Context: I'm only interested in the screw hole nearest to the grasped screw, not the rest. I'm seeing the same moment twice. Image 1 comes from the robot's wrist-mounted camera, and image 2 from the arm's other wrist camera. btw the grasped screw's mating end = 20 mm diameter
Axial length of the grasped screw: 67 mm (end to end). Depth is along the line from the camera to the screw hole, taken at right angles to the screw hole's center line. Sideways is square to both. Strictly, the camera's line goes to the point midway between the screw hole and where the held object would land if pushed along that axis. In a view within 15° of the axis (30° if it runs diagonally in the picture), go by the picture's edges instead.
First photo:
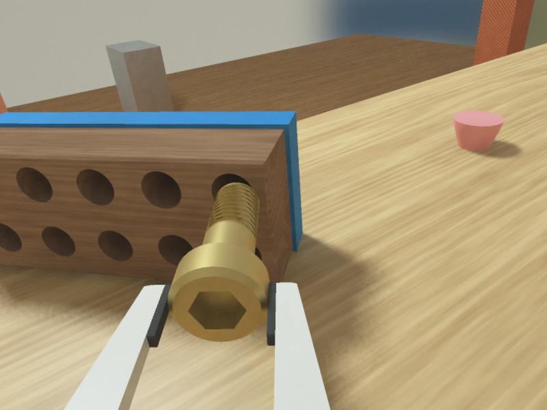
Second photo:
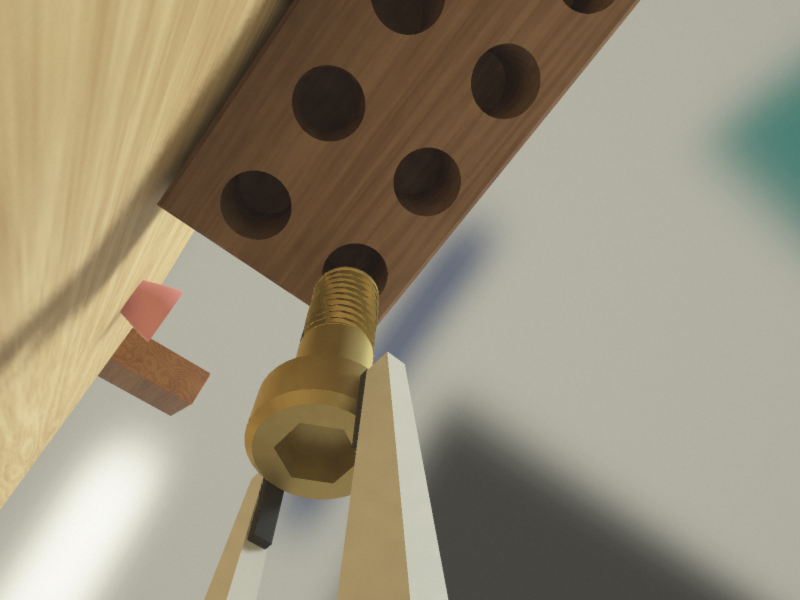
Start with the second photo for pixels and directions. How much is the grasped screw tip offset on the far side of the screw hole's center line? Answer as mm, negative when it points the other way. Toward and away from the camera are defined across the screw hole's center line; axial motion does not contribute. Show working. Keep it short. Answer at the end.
The second photo: tip at x=347, y=294, screw hole at x=355, y=275
The first photo: tip at x=237, y=201, screw hole at x=232, y=193
Let g be the gap along the axis, d the offset away from the second photo's camera, and s the offset to the right in the second photo
s ≈ -3.0 mm
In the second photo it looks 5.4 mm out along the axis: 0.31 g + 0.95 d + 0.02 s = 5.4
In the first photo it looks 1.7 mm out along the axis: 0.58 g - 0.8 d - 0.17 s = 1.7
Solving: g = 6.9 mm, d = 3.5 mm
=> 3.5
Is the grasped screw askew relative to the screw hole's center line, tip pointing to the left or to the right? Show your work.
Tip at x=347, y=294
50 mm back along its center line: x=327, y=400
If it were straight, that would be at x=353, y=367
The difference has a component of 30.1 px to the left
At about 4.39 px/mm, that's 30.1 / 4.39 = 6.9 mm
Its tail end leans asin(6.9 / 50) = 8° that way, so its tip points to the right
=> right
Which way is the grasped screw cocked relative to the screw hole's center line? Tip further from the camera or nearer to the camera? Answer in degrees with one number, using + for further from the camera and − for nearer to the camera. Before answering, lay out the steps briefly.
If it were straight, the grasped screw would be seen about 20° from end-on
It's seen about 30° from end-on
Its tail end leans 30 - 20 = 10° further from the camera, so its tip points nearer to the camera
=> -10
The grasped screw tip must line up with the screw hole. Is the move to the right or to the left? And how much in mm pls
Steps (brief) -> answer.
Tip at x=347, y=294, screw hole at x=355, y=275
Gap along the axis ≈ 6.9 mm
Pushed straight in, it lands at x=346, y=286
Its miss has a component of 9.7 px to the left
Scale that way ≈ 3.21 px/mm
Offset = 9.7 / 3.21 = 3.0 mm
=> 3.0 mm right
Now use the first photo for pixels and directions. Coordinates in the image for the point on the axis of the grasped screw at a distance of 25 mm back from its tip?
x=231, y=232
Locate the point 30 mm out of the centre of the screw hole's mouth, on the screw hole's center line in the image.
x=209, y=230
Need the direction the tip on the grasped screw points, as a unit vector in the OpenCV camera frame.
[0.01, -0.51, 0.86]
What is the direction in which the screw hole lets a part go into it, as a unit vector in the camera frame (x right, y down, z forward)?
[0.22, -0.51, 0.83]
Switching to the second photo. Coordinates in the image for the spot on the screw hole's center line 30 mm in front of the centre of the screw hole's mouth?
x=359, y=309
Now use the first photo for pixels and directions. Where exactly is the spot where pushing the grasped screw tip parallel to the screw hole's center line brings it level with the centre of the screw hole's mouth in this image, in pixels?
x=242, y=193
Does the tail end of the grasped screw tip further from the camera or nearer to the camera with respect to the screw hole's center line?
nearer
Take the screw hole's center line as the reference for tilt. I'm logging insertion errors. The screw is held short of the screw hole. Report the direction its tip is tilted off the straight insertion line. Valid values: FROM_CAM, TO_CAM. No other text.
FROM_CAM
